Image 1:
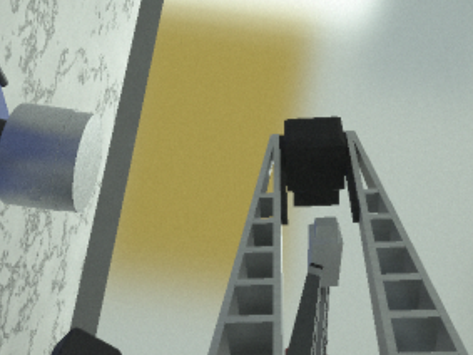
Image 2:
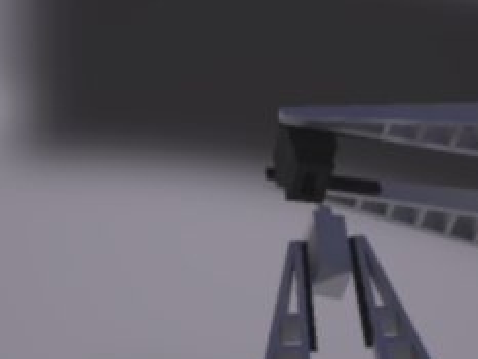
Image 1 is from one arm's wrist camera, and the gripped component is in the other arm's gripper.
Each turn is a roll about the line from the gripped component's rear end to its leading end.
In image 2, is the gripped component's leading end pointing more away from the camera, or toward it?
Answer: away

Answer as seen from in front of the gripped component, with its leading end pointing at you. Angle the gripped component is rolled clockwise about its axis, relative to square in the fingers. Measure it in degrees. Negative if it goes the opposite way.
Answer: -21

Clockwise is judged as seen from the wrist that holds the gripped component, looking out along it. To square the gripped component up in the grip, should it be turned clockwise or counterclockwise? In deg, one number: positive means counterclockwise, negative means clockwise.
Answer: 21

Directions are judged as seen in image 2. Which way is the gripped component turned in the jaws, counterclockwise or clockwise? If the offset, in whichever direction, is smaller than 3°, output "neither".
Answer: clockwise
